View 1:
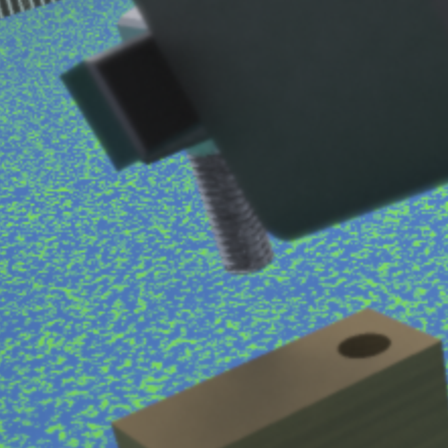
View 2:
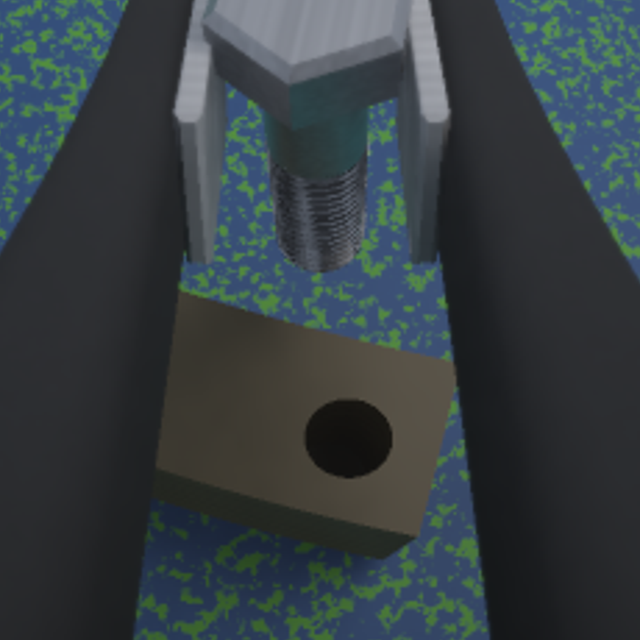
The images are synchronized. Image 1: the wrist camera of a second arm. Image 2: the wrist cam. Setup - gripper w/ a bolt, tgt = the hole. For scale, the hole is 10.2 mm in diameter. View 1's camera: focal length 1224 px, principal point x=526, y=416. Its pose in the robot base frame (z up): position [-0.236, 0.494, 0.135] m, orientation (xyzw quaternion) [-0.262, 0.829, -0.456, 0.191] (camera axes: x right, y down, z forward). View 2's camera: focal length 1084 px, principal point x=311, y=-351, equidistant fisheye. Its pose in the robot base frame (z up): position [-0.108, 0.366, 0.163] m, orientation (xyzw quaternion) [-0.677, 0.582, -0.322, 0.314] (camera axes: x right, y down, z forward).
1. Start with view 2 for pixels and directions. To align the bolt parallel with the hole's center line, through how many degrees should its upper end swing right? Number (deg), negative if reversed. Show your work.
Lower end at x=320, y=235
30 mm back along its center line: x=315, y=102
If it were straight, that would be at x=346, y=112
The difference has a component of 32.4 px left
At about 11.04 px/mm, that's 32.4 / 11.04 = 2.9 mm
Its upper end leans asin(2.9 / 30) = 6° that way, so its lower end points right
=> 6

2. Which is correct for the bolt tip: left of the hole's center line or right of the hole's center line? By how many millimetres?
Left, 10.2 mm

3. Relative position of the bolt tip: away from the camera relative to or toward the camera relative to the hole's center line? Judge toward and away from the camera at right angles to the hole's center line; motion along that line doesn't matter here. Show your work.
View 2: lower end at x=320, y=235, hole at x=348, y=438
View 1: lower end at x=249, y=263, hole at x=364, y=345
Let g be the gap along the axis, d the offset away from view 2's camera, and s the offset to the right in view 2
s ≈ -10.2 mm
In view 2 it looks 19.9 mm out along the axis: 0.23 g + 0.96 d + 0.16 s = 19.9
In view 1 it looks 18.4 mm out along the axis: 0.89 g + 0.38 d + 0.23 s = 18.4
Solving: g = 15.3 mm, d = 18.8 mm
=> Away

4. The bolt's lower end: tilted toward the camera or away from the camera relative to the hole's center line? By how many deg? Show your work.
Lower end at x=320, y=235
30 mm back along its center line: x=315, y=102
If it were straight, that would be at x=346, y=112
The difference has a component of 1.1 px away from the camera
At about 9.43 px/mm, that's 1.1 / 9.43 = 0.1 mm
Its upper end leans asin(0.1 / 30) = 0° that way
=> 0°
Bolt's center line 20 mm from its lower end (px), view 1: x=218, y=163
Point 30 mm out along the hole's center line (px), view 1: x=339, y=194
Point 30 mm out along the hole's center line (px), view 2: x=381, y=376
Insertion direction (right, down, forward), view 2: [-0.07, 0.80, 0.60]
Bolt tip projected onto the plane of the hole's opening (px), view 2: x=311, y=279
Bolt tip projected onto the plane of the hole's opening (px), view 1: x=264, y=335
